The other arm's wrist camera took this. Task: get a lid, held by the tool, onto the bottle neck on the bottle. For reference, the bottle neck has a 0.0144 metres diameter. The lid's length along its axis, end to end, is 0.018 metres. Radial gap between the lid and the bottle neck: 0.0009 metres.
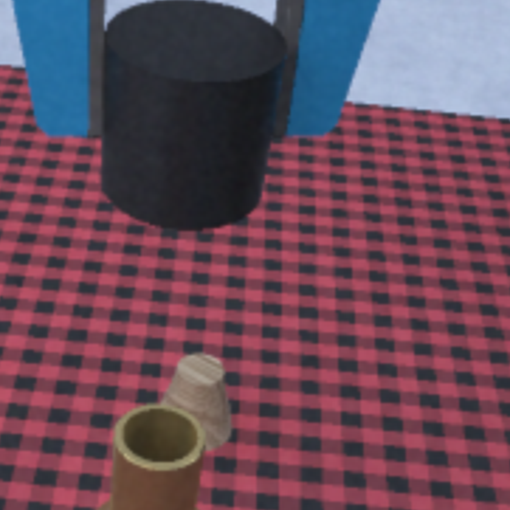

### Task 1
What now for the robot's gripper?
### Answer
It's lined up and straight, so guide it straight on.
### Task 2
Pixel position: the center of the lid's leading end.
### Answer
(181, 185)
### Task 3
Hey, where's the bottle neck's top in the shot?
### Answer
(160, 435)
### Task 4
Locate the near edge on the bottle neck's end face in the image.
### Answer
(156, 468)
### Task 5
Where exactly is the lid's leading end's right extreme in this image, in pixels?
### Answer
(261, 193)
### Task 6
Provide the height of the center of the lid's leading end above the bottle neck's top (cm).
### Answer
4.23
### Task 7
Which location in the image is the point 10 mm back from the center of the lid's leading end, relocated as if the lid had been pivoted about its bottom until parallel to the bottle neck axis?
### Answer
(189, 106)
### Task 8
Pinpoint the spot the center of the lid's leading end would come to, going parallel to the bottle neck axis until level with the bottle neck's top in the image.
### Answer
(157, 432)
